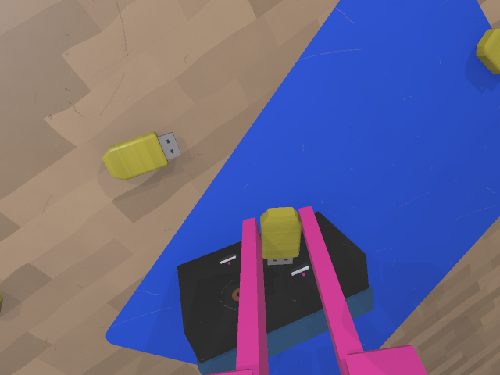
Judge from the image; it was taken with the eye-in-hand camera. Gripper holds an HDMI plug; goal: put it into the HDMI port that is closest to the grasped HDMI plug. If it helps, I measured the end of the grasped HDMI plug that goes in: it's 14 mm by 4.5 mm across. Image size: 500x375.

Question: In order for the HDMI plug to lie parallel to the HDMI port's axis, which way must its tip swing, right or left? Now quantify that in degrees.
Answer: 10 degrees right

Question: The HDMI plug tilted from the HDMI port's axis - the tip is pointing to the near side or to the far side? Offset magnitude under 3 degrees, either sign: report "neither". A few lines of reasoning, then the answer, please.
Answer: If it were straight, the HDMI plug would be seen about 49° from end-on
It's seen about 35° from end-on
Its back end leans 49 - 35 = 14° to the near side, so its tip points to the far side
Final answer: far side

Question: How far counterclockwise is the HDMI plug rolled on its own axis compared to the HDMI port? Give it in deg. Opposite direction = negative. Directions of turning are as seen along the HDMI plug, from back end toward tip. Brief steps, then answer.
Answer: Across its tip, its midline runs from [267, 262] to [291, 260]
Matched to the HDMI port, that would run from [268, 265] to [290, 257]
So it's rolled about 17° clockwise
Final answer: -17

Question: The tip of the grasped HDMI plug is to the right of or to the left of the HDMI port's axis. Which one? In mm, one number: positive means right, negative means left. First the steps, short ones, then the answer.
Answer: Tip at [279, 261], HDMI port at [299, 269]
Gap along the axis ≈ 12.4 mm
Pushed straight in, it lands at [283, 277]
Its miss has a component of 17.5 px left
Scale that way ≈ 1.68 px/mm
Offset = 17.5 / 1.68 = 10.4 mm
Final answer: -10.4

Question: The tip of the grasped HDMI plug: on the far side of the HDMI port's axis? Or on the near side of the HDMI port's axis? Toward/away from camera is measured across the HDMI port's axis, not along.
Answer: near side
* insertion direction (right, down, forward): [0.24, 0.86, 0.45]
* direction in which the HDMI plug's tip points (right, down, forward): [0.05, 0.75, 0.66]
